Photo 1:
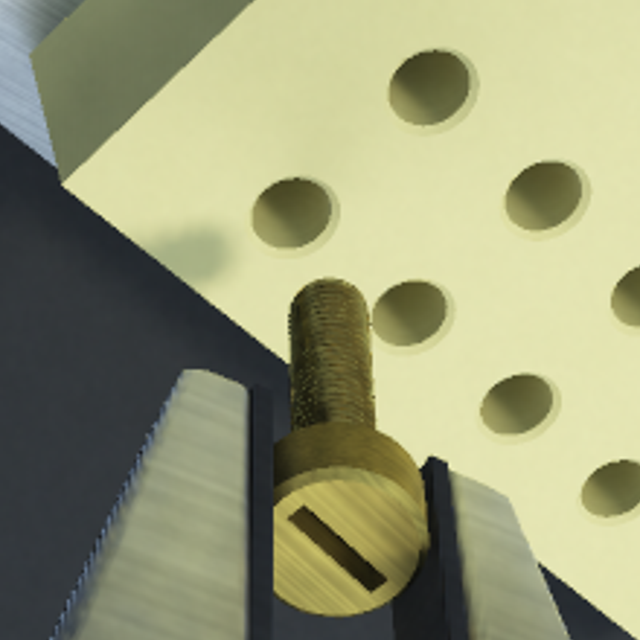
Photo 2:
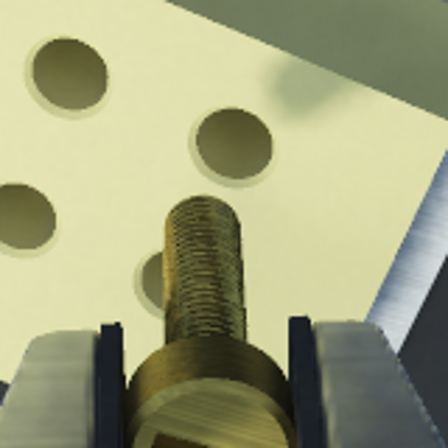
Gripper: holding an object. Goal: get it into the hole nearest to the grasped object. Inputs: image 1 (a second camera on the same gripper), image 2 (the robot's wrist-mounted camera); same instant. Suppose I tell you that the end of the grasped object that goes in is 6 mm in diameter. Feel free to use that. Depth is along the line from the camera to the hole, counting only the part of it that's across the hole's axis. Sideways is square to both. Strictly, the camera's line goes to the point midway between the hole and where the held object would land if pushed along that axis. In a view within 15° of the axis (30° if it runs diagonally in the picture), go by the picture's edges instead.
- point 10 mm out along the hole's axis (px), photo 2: [208, 204]
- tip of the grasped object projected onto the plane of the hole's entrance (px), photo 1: [291, 216]
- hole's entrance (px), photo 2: [233, 147]
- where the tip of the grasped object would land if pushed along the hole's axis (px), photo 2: [235, 148]
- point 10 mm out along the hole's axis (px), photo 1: [320, 287]
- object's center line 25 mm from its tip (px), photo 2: [208, 407]

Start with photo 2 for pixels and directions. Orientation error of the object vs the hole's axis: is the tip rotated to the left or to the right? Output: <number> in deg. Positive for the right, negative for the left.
-12

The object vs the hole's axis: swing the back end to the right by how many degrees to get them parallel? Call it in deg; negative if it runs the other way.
-12
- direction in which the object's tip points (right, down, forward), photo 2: [-0.02, -0.55, 0.83]
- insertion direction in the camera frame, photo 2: [0.21, -0.55, 0.81]
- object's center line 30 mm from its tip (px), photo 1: [337, 541]
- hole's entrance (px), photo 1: [292, 217]
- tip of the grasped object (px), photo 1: [328, 311]
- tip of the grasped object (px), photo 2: [201, 227]

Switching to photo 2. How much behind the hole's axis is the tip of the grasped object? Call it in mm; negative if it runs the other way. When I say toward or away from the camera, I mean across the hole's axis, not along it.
0
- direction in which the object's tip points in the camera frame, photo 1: [-0.02, -0.55, 0.83]
